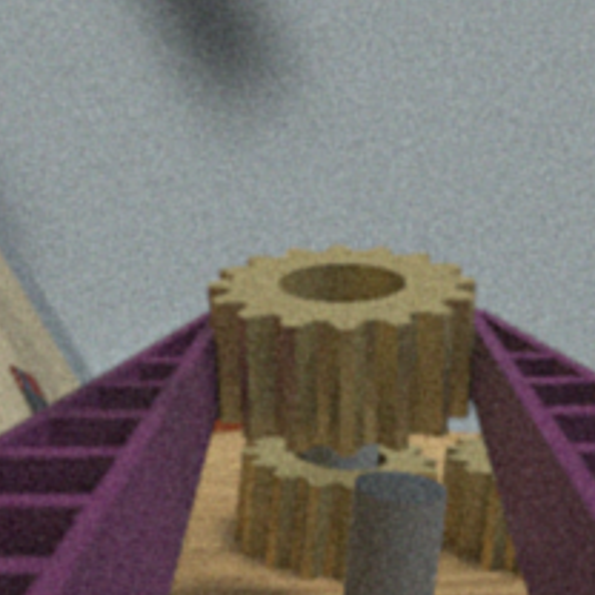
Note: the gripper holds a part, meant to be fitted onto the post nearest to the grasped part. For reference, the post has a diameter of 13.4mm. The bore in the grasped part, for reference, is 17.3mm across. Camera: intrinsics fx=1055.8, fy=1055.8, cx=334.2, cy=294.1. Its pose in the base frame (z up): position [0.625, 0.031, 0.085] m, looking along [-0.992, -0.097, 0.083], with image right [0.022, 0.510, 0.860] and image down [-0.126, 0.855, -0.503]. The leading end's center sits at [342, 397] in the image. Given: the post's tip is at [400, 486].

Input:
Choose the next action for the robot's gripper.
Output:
Swing the part's rear end 5 deg right and 10 deg away from the camera, pivoting on its leading end. Move the part 9.5 mm right and 4.3 mm away from the camera. Then guide it straight on.
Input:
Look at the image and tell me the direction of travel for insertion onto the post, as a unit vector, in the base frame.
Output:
[-0.29, 0.77, -0.56]
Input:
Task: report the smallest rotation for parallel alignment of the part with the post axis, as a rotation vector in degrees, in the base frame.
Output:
[-6, -7, -7]
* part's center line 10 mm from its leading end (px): [342, 329]
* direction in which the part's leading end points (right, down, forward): [0.01, 0.95, 0.32]
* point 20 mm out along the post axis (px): [415, 351]
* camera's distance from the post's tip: 15.6 cm
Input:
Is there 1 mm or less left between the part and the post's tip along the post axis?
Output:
no
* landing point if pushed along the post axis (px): [333, 488]
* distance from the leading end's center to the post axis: 10.4 mm
